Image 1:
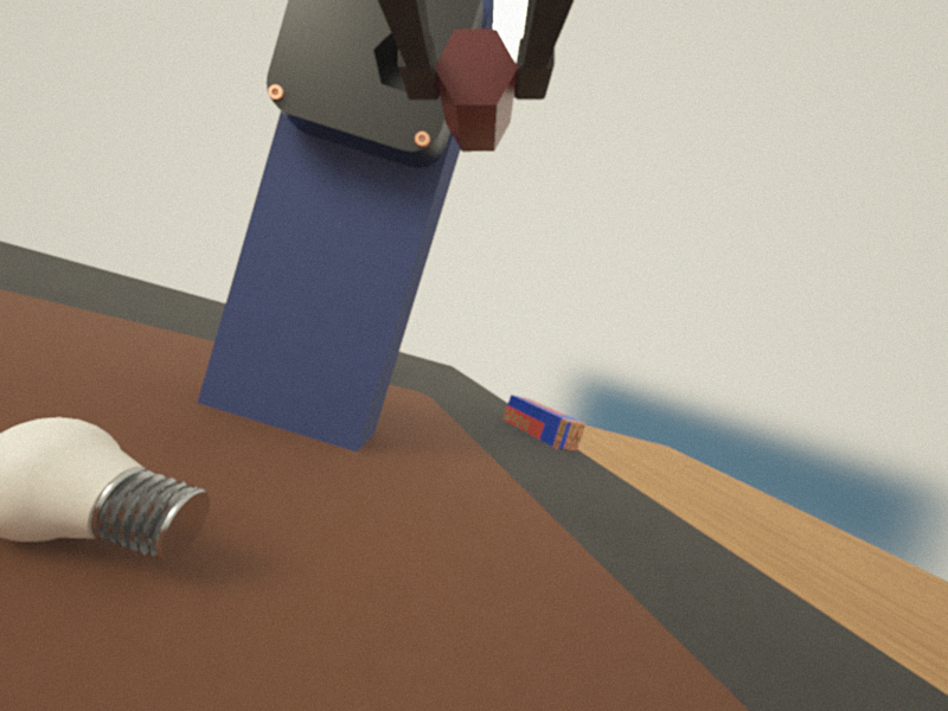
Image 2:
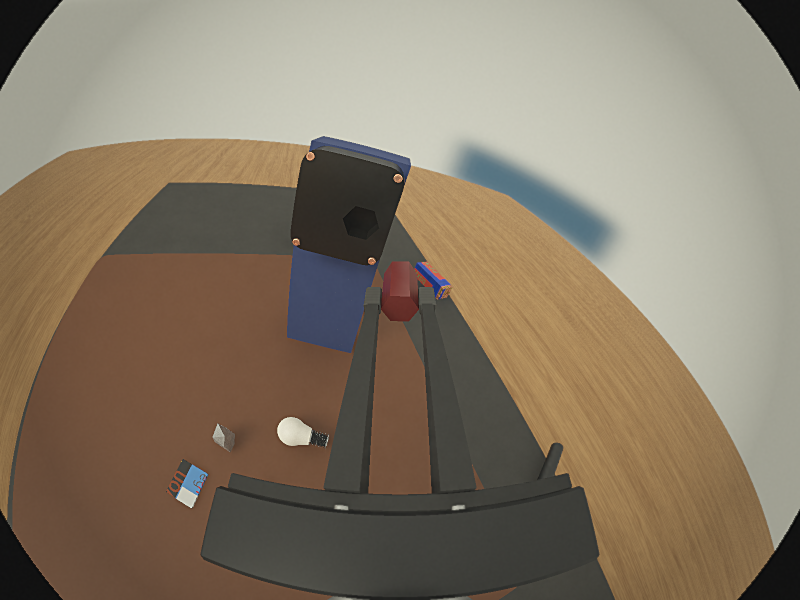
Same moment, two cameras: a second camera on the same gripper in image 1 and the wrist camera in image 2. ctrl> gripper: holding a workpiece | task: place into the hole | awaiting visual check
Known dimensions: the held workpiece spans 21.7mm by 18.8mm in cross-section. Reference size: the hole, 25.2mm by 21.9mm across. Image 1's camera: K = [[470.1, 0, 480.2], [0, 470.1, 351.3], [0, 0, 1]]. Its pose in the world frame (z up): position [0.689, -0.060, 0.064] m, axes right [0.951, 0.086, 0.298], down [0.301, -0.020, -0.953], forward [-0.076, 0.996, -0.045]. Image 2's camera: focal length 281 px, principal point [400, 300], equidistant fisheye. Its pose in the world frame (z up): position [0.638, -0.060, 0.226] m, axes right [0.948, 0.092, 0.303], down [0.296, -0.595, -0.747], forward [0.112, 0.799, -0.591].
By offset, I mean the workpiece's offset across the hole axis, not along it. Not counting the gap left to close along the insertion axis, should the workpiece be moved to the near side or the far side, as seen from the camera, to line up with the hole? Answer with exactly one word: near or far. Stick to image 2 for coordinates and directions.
near
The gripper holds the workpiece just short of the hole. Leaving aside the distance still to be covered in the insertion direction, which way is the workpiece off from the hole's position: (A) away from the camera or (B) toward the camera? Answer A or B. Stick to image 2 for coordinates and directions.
A
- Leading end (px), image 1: [478, 122]
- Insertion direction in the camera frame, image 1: [0.00, -0.05, 1.00]
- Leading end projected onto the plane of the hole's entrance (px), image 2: [400, 261]
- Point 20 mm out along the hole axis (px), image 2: [356, 236]
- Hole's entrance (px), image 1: [406, 60]
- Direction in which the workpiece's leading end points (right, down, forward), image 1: [0.01, -0.08, 1.00]
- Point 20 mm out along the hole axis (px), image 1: [396, 24]
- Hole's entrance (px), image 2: [360, 223]
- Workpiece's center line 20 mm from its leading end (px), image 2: [400, 292]
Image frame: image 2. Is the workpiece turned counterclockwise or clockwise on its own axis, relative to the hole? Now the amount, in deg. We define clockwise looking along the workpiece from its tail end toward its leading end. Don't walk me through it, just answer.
18° counterclockwise
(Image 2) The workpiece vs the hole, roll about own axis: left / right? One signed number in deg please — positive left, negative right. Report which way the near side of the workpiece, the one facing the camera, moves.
18
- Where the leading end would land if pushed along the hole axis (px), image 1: [478, 141]
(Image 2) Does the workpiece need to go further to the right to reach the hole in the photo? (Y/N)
N
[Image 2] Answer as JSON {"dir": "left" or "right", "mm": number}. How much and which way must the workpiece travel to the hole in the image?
{"dir": "left", "mm": 30}
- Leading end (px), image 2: [400, 273]
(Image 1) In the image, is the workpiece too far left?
No
